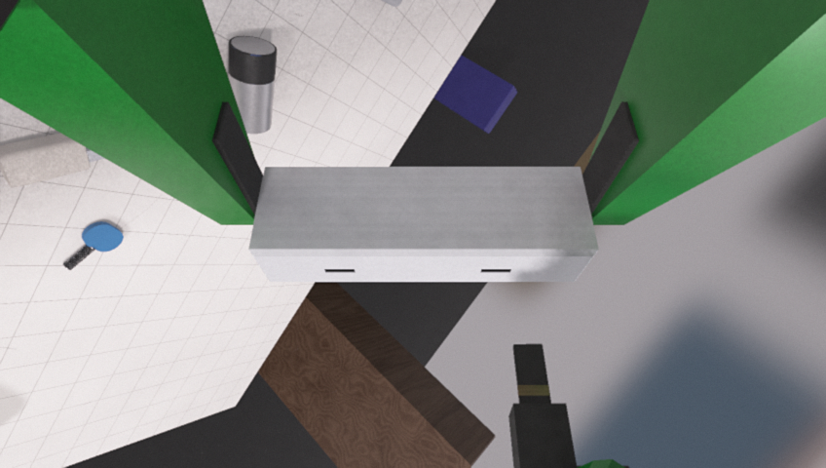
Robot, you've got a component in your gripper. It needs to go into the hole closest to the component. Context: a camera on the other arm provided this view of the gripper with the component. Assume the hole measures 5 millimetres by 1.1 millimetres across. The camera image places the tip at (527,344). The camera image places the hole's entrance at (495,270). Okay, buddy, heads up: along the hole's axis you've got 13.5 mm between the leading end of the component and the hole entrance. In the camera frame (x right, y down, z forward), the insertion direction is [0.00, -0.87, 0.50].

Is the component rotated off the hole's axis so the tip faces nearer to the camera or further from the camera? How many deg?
5° further

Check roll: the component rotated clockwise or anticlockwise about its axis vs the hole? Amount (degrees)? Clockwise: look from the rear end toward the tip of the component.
4° anticlockwise

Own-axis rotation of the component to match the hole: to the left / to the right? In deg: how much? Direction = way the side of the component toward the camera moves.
4° right

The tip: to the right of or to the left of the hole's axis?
right

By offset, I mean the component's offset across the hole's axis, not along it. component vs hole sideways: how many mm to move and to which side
4 mm, left
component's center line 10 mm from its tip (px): (535,409)
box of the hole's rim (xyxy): [481, 269, 510, 272]
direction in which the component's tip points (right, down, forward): [0.02, -0.82, 0.58]
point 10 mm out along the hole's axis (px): (501,325)
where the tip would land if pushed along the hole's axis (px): (517,268)
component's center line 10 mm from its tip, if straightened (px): (535,410)
